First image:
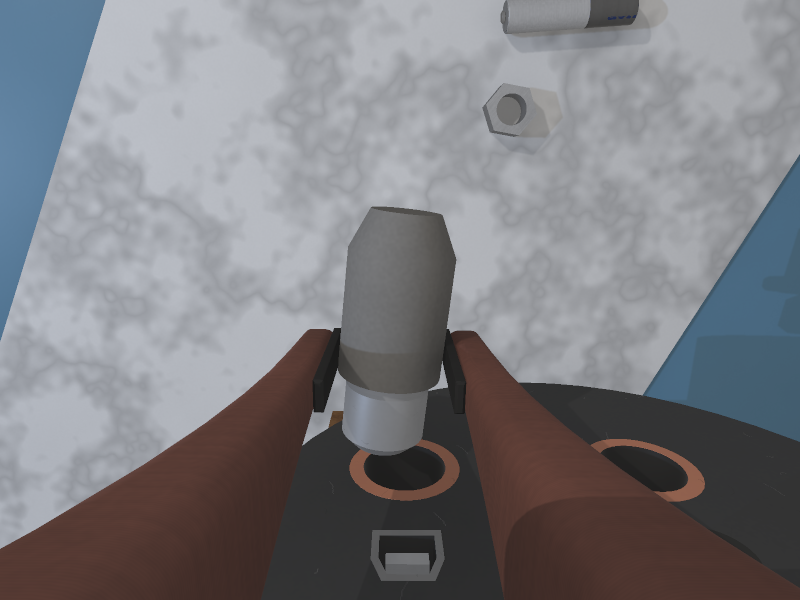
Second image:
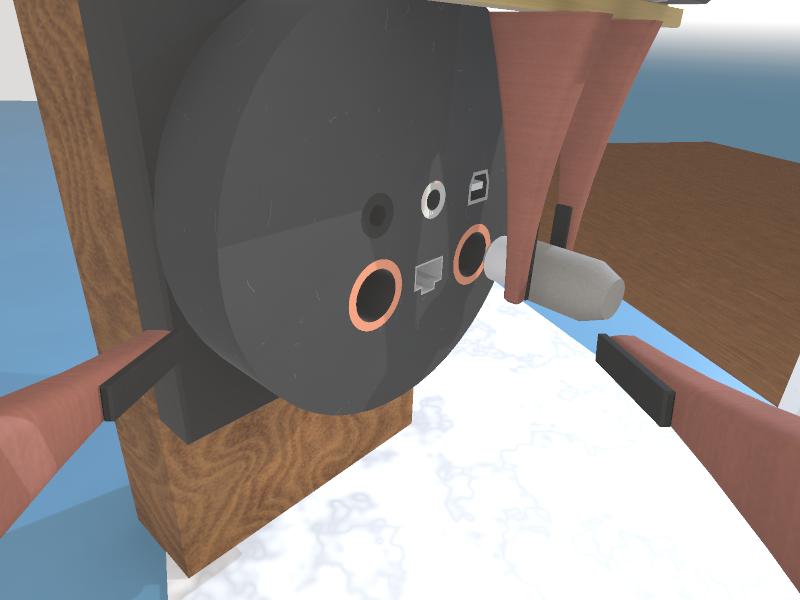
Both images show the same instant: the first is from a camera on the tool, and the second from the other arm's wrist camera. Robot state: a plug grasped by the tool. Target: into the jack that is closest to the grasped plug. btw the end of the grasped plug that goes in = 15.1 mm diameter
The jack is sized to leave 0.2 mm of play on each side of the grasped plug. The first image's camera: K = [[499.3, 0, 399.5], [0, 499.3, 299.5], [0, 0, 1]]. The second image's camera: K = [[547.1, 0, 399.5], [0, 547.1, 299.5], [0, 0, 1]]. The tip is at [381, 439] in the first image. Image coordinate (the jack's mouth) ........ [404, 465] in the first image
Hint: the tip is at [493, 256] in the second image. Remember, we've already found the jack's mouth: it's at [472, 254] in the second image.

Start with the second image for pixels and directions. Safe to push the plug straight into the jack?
No. Swing the plug's tail end 5° away from the camera, pivoting on its tip. Shift the plug 1.7 mm down in the image and 4.1 mm towards the camera. Then slide it straight in.
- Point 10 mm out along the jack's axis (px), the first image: [405, 418]
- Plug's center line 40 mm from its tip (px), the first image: [404, 228]
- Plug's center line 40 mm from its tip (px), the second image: [604, 296]
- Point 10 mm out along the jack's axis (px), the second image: [497, 263]
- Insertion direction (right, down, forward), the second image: [-0.74, -0.32, 0.59]
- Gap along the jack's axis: 5.4 mm
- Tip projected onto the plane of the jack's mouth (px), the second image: [480, 251]
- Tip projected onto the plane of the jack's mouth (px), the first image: [381, 465]
